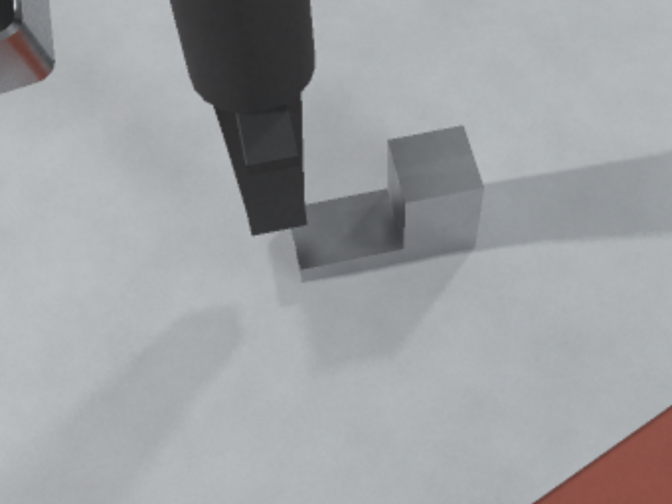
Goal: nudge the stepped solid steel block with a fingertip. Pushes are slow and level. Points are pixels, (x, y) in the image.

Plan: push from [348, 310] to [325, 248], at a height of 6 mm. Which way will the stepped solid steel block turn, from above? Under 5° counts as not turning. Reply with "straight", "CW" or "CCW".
CW
